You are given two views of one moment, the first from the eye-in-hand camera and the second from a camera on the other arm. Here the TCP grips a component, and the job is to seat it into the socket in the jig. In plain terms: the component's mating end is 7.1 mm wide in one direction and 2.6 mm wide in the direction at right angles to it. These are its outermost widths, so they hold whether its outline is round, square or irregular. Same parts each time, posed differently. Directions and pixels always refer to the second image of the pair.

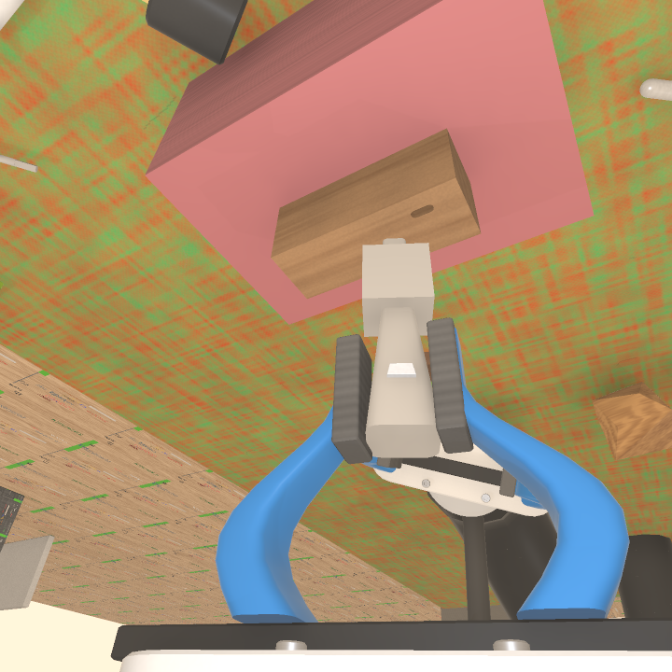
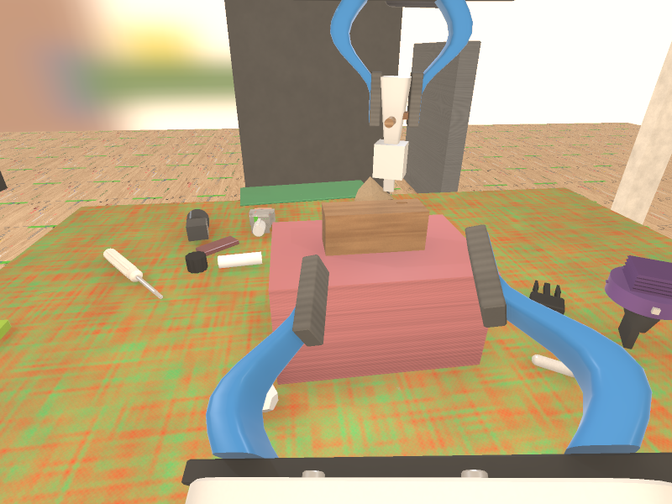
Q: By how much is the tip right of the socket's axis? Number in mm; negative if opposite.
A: -9.4
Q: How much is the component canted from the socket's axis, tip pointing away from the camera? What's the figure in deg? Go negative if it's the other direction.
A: 0
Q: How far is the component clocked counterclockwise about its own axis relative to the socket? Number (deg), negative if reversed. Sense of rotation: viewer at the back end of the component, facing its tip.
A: -25

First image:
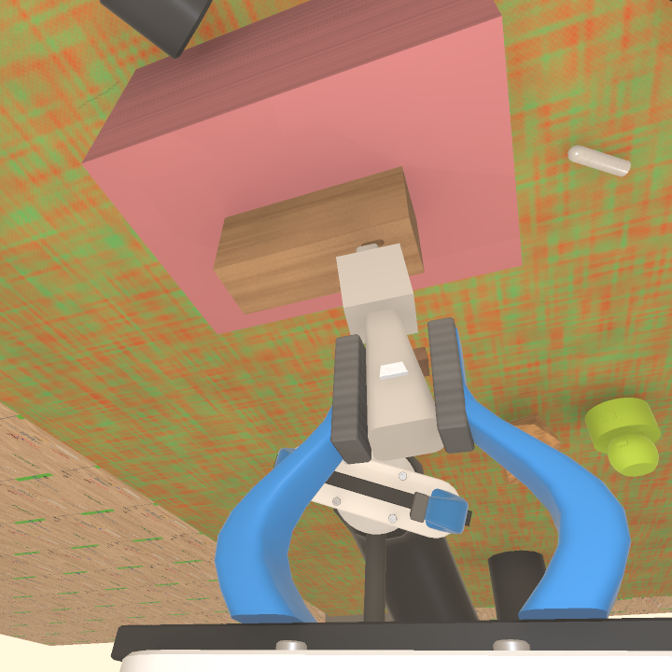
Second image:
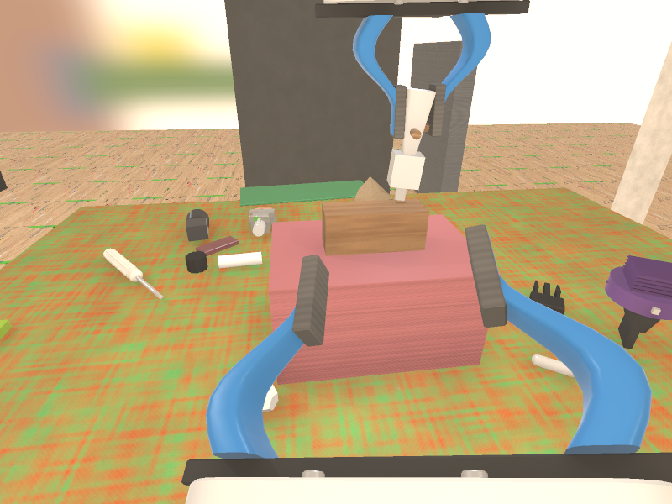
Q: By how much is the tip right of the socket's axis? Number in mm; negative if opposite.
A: -1.8
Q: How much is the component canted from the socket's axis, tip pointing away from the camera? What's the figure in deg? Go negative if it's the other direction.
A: -2
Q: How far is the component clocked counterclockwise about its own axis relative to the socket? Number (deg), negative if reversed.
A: -8

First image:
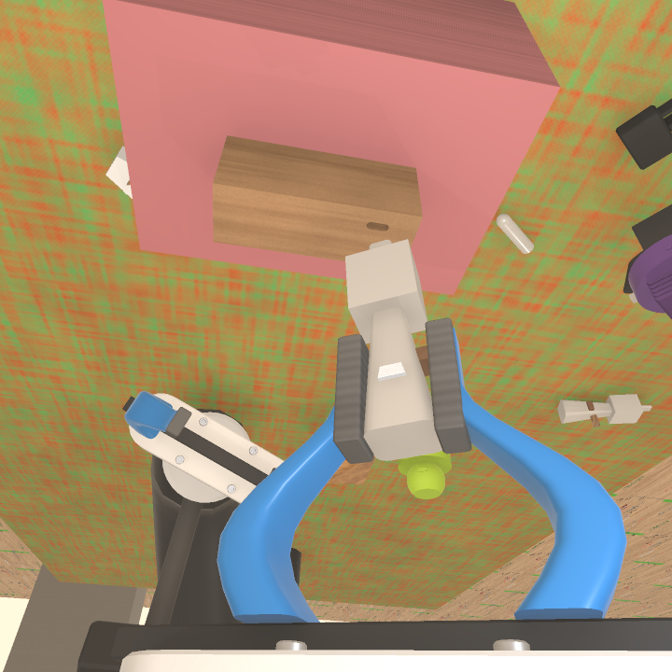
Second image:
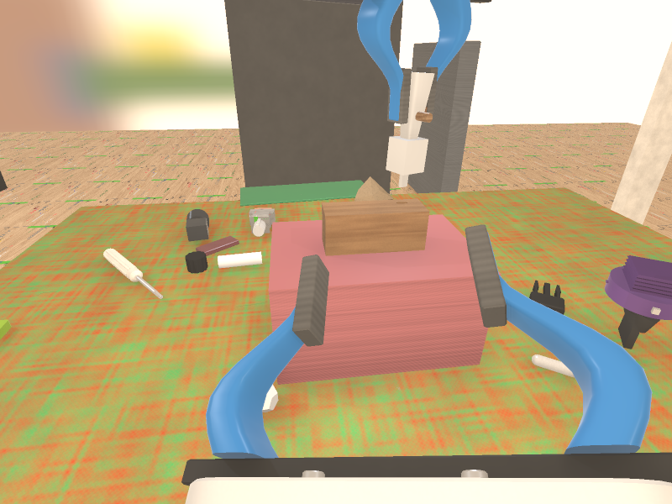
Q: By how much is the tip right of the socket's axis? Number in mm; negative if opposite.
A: -0.4
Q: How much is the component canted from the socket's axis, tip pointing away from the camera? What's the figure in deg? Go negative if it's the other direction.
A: -2
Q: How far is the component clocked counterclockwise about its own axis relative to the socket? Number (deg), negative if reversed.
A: 29

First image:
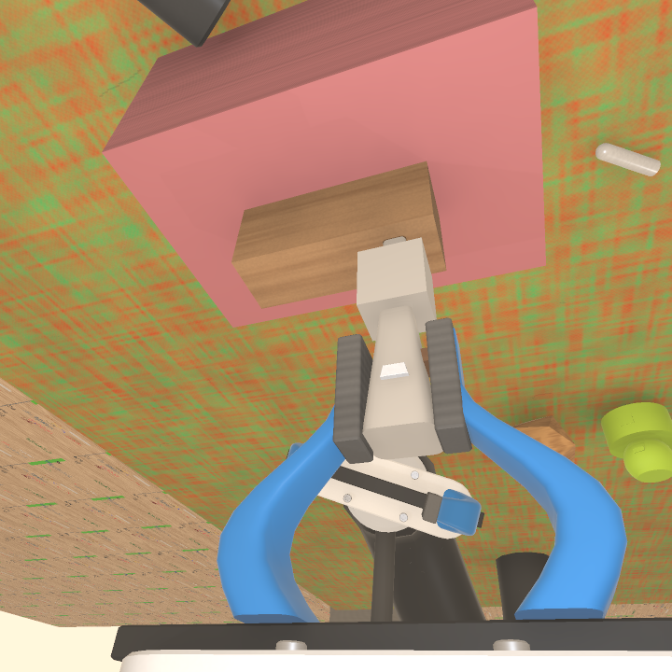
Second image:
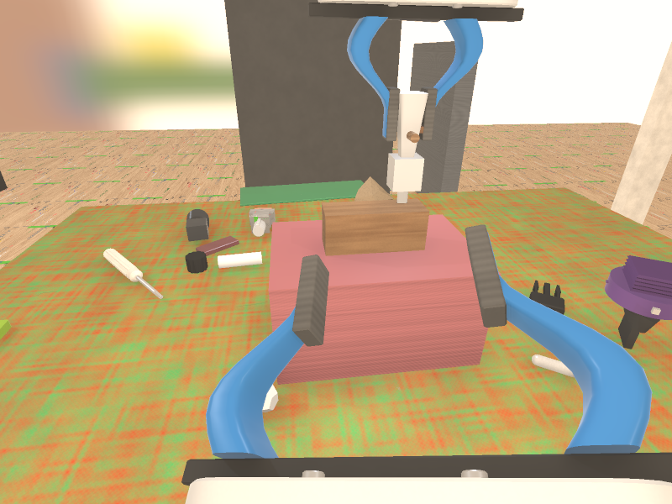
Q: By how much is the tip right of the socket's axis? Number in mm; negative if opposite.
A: 0.0
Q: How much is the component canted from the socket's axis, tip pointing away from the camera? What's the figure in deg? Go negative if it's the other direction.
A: 0
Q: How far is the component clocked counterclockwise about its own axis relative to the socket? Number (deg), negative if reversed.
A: 0

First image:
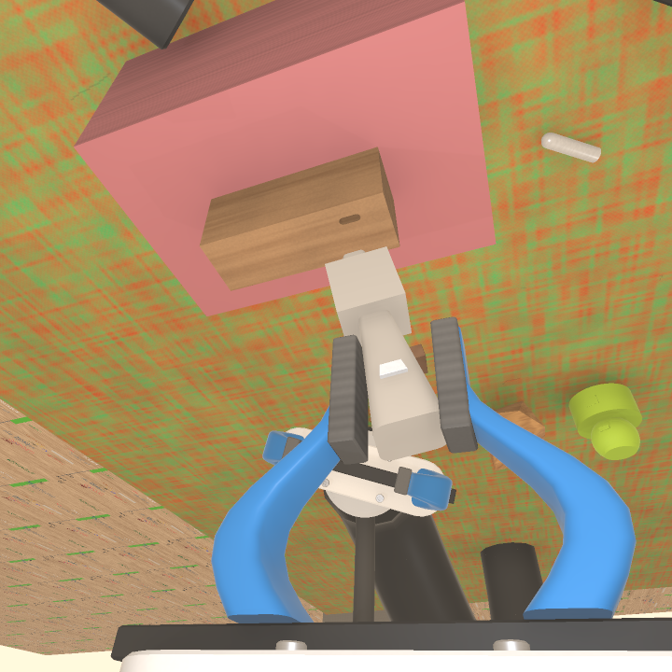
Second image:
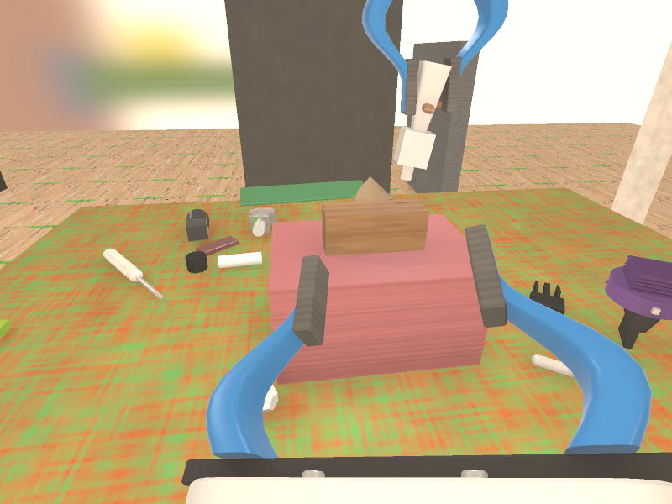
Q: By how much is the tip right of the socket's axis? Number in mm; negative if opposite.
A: 0.9
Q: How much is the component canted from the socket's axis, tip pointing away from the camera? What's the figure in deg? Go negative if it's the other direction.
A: -4
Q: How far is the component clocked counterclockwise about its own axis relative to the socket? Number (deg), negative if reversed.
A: -7
